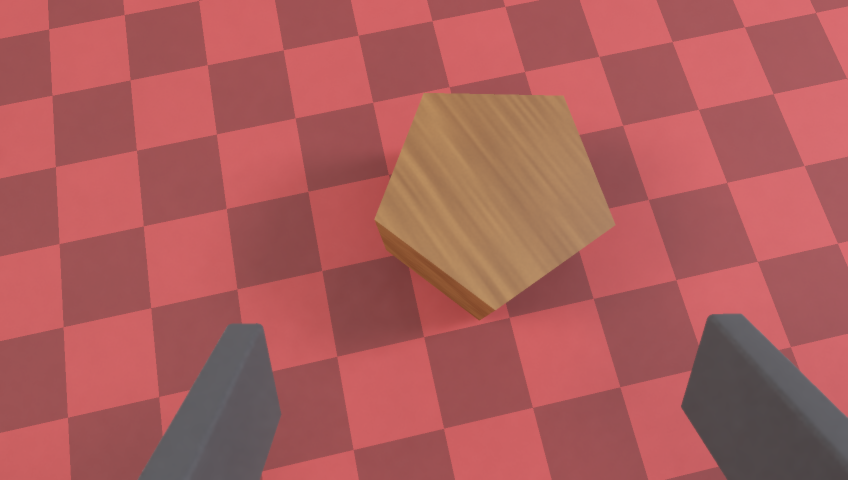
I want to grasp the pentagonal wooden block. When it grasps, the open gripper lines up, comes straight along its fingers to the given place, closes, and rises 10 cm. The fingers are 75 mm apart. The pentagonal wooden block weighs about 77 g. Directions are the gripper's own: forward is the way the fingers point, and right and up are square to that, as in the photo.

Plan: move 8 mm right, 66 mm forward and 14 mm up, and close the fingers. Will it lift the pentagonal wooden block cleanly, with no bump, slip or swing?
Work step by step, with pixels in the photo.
Open fingertips: (355, 174) and (614, 168)
Their height above the table: 42 mm
Way in: clear.
The fingers overlap it by 8 mm from their tips.
Width at the pads: 66 mm
Once gripped, the pads press on it about 25° from head-on.
Weight: about 77 g
Center of mass: (485, 206)
The pads can hold that.
Answer: Yes.
